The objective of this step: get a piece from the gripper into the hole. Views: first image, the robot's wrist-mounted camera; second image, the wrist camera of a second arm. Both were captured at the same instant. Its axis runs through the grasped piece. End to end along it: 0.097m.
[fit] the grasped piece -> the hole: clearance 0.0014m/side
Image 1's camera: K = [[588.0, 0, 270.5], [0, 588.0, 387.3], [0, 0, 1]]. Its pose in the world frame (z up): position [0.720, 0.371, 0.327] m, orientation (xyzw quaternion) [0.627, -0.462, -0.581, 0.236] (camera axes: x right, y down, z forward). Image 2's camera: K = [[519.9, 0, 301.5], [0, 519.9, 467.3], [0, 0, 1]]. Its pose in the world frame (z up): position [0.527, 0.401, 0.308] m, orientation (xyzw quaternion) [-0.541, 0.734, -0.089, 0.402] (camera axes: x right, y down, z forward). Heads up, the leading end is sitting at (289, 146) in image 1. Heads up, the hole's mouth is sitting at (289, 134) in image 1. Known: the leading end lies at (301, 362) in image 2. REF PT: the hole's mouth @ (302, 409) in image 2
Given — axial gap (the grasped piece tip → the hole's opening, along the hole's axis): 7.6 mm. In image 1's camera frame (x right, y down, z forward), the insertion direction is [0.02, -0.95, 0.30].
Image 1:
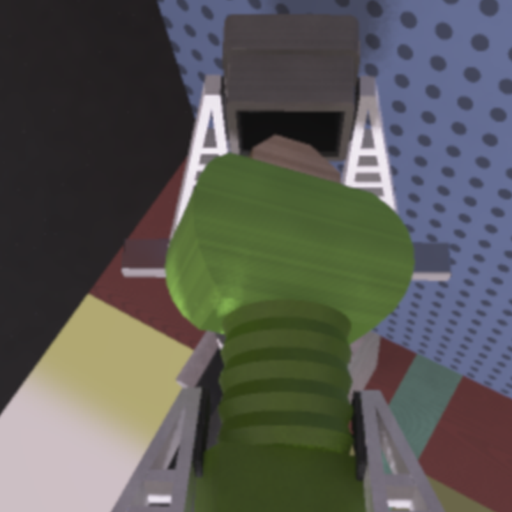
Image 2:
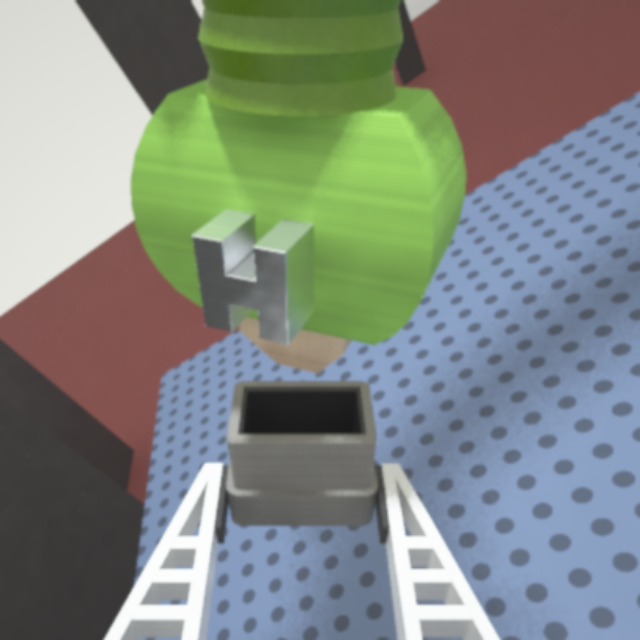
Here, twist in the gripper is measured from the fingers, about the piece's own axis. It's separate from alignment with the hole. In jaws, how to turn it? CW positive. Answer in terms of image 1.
-22°

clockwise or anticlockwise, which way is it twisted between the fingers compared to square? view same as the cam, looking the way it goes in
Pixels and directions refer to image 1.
clockwise

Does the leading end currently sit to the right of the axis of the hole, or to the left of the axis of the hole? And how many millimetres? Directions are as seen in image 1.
0 mm

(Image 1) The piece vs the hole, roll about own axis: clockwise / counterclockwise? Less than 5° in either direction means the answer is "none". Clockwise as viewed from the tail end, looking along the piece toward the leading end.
Clockwise

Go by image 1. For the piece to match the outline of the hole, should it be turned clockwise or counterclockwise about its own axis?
Counterclockwise

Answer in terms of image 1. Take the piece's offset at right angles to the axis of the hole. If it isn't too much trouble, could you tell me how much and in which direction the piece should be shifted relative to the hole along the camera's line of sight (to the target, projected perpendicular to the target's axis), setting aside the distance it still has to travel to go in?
5 mm away from the camera

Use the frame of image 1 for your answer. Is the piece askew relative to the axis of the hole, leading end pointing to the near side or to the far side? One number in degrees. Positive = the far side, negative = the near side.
0
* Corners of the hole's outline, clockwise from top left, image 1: (239, 113), (341, 113), (335, 154), (242, 153)
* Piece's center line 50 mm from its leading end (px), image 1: (286, 357)
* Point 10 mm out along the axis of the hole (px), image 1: (289, 170)
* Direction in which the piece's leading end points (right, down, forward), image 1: [0.02, -0.95, 0.30]
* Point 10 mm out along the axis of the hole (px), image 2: (302, 367)
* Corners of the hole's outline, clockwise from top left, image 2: (247, 388), (356, 388), (361, 431), (242, 431)
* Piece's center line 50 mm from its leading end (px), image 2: (300, 30)
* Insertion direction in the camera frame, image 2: [0.00, 0.69, 0.72]
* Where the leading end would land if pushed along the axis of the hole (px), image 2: (301, 393)
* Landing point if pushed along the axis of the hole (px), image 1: (289, 118)
